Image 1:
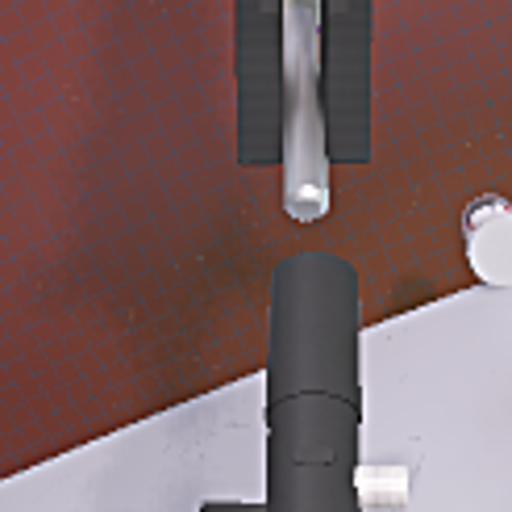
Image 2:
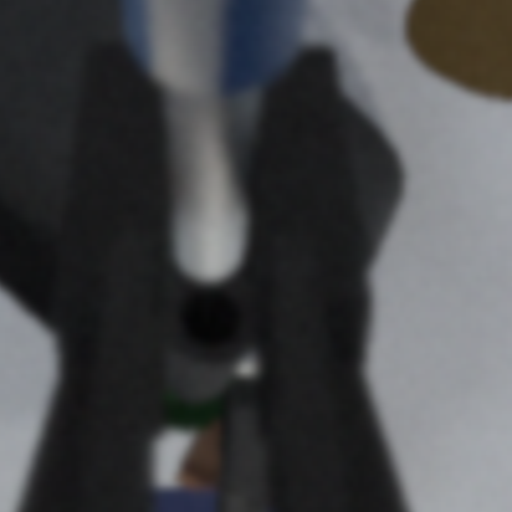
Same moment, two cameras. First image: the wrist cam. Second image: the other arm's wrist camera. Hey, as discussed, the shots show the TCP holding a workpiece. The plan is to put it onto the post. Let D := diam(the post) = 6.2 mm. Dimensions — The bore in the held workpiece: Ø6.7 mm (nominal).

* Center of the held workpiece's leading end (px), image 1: [314, 280]
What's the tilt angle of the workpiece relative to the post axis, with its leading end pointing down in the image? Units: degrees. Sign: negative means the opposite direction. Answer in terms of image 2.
3
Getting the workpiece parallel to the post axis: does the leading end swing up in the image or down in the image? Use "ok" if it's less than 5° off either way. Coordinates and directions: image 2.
ok
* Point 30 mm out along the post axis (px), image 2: [207, 316]
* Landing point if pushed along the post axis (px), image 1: [310, 193]
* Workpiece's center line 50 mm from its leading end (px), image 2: [192, 371]
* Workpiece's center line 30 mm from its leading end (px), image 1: [313, 484]
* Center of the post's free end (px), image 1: [307, 208]
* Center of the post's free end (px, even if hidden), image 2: [208, 251]
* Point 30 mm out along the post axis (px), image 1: [315, 373]
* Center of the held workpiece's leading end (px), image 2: [211, 317]
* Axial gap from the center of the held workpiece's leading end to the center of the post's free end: 17.0 mm
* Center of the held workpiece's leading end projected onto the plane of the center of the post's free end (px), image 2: [212, 280]
